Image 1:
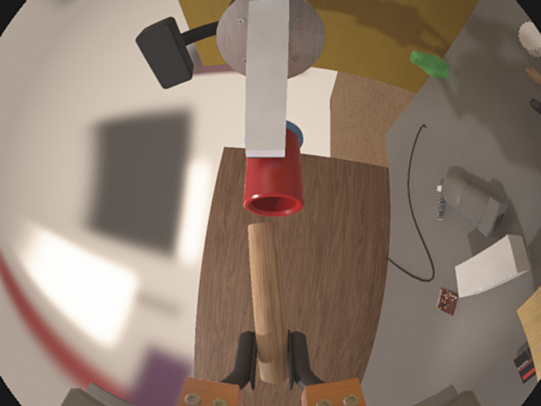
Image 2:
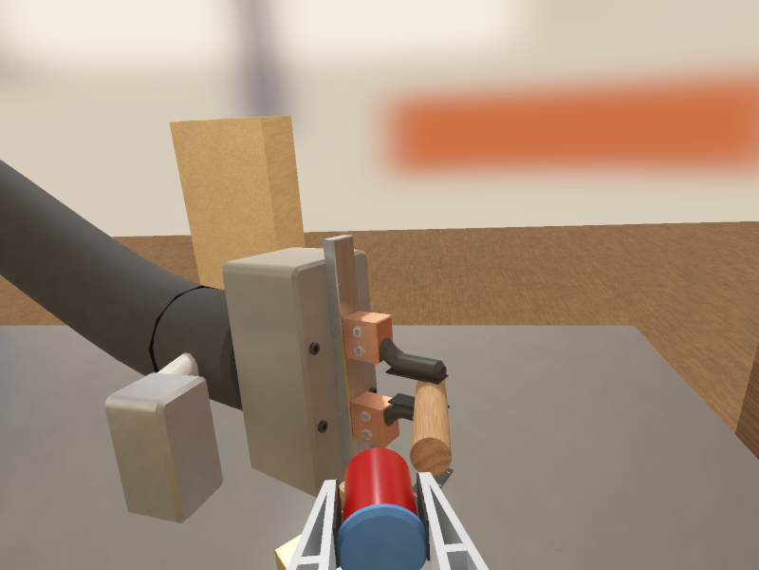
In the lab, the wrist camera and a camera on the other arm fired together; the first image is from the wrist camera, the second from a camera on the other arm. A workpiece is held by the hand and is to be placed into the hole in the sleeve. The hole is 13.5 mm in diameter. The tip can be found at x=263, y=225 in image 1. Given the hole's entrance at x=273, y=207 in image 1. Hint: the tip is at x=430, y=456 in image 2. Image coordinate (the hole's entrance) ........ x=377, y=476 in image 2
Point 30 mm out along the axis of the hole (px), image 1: x=273, y=310
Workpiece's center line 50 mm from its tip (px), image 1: x=272, y=351
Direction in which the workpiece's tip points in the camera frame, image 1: [-0.07, -0.97, 0.23]
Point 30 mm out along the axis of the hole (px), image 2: x=373, y=422
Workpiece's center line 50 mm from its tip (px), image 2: x=430, y=390
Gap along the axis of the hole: 1.1 mm
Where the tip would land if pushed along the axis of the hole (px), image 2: x=431, y=459
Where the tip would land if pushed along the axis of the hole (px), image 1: x=263, y=222

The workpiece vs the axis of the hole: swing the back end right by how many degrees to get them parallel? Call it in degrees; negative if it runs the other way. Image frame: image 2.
-8

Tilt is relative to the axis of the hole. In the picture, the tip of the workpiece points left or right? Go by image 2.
left

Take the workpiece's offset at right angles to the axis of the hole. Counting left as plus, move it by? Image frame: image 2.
15.6 mm

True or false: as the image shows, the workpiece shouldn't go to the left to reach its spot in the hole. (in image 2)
False

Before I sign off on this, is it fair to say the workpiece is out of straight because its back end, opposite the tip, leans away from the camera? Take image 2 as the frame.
Yes

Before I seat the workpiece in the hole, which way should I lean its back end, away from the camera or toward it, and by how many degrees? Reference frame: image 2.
Toward the camera, by 5 degrees.

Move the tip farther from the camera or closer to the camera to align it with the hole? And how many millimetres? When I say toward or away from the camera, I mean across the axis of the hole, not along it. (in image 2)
Farther, 2.4 mm
